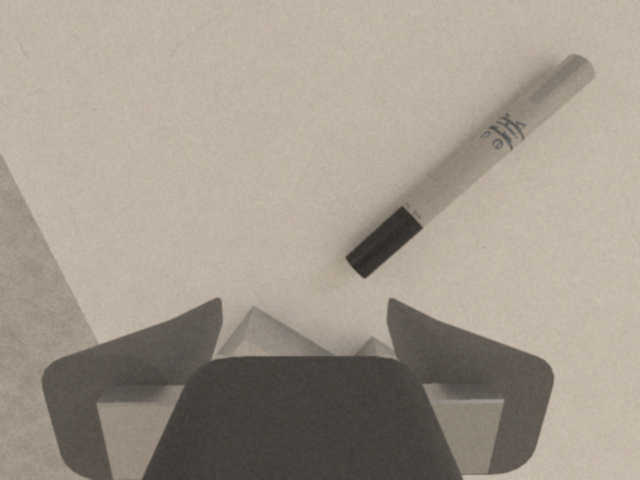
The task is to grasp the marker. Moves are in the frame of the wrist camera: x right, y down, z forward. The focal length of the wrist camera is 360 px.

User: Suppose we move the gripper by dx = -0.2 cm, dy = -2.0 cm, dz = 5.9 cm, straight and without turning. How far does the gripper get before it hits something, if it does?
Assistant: About 5.2 cm
